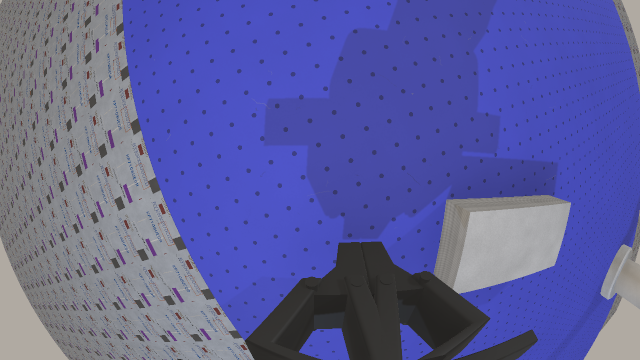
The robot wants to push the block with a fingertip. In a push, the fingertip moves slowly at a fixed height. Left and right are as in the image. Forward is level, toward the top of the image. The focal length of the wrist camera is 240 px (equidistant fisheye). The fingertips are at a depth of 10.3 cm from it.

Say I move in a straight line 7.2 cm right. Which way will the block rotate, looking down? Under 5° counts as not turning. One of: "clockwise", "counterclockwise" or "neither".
neither

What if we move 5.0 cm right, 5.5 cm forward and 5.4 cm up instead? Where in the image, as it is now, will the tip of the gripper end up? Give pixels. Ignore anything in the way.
(565, 151)

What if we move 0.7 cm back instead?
(356, 274)
